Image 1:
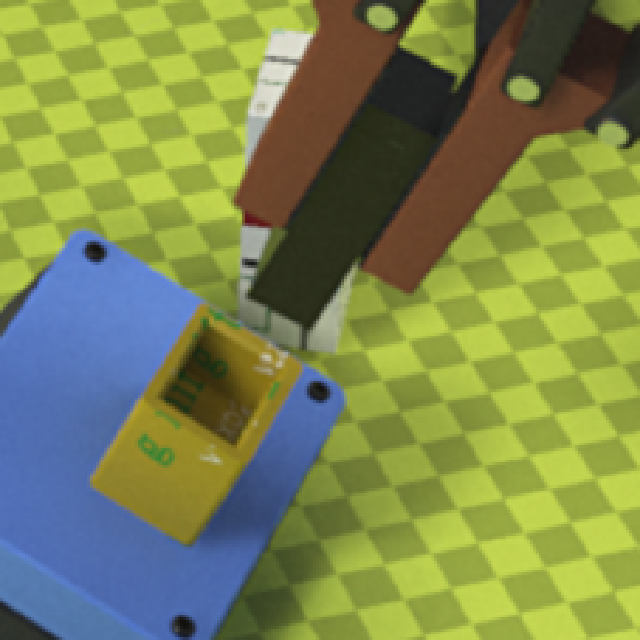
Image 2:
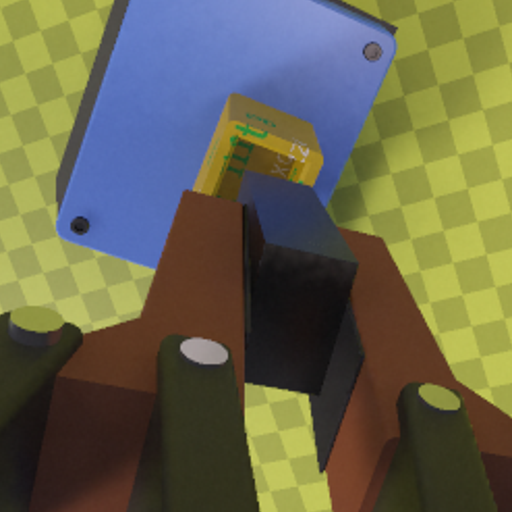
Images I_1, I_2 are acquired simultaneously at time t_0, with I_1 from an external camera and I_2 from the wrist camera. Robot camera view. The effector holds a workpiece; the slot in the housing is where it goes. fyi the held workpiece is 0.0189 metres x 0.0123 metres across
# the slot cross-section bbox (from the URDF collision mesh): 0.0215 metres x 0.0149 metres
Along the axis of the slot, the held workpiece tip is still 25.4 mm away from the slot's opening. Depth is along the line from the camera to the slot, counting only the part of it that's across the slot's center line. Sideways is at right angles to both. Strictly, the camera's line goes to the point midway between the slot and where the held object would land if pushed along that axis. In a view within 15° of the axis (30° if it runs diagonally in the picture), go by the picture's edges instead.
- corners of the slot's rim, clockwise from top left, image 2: [238, 138], [305, 164], [267, 252], [202, 229]
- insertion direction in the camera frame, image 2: [-0.15, -0.39, 0.91]
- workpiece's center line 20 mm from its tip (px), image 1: [341, 200]

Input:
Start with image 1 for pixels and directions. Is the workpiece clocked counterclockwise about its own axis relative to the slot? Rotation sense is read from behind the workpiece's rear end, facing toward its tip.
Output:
yes

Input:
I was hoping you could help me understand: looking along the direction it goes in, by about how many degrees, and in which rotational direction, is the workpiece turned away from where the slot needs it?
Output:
6.7° counterclockwise
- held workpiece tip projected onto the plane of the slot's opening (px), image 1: [233, 369]
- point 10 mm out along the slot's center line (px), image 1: [245, 347]
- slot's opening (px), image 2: [253, 197]
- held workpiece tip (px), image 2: [265, 227]

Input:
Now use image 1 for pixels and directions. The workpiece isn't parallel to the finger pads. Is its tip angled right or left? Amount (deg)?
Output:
1.1° left
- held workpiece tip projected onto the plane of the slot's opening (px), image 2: [261, 182]
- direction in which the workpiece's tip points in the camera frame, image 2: [-0.20, -0.29, 0.94]

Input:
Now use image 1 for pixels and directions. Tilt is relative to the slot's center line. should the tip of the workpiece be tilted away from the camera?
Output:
yes

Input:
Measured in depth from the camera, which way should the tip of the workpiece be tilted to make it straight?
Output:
Away from the camera
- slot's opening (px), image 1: [223, 381]
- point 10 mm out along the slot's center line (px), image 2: [254, 214]
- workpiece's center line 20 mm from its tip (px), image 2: [275, 260]

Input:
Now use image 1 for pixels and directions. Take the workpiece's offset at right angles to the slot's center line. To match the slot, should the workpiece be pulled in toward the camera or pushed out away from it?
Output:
Pulled in

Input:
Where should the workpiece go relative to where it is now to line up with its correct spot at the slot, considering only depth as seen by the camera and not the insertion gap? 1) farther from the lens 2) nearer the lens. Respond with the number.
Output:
2
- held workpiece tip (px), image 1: [289, 282]

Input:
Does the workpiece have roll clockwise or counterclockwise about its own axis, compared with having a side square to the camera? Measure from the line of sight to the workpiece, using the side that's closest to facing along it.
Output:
counterclockwise
